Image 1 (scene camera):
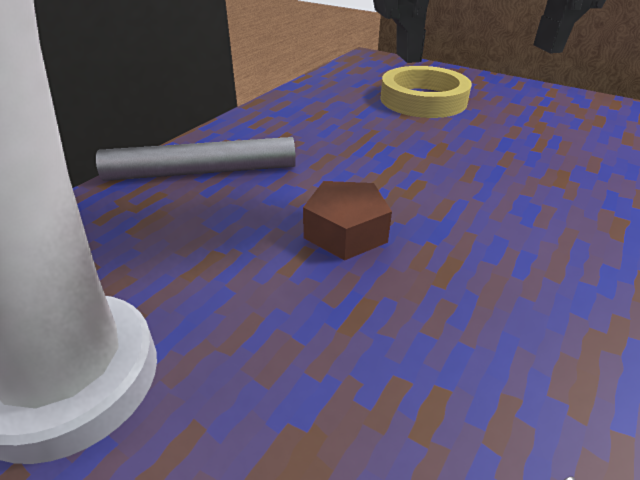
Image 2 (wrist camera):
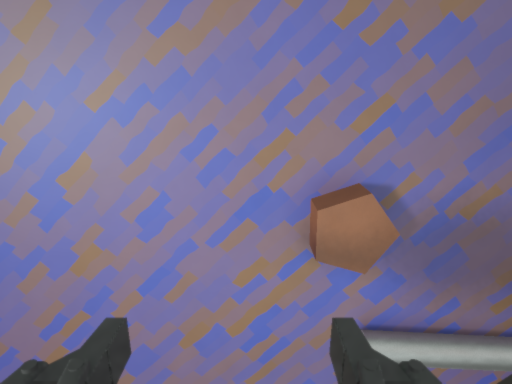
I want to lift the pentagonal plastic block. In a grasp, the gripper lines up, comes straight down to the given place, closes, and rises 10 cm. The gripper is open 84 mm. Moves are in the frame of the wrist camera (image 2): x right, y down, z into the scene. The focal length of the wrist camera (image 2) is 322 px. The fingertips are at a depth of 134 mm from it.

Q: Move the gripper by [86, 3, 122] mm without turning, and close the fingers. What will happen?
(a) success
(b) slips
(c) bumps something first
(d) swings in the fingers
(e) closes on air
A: b
